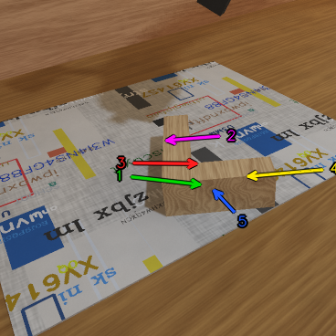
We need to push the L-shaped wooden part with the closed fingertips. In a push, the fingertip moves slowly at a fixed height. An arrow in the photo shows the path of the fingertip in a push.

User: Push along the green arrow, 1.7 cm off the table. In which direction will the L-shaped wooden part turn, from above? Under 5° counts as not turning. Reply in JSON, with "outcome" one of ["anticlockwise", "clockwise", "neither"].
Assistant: {"outcome": "anticlockwise"}
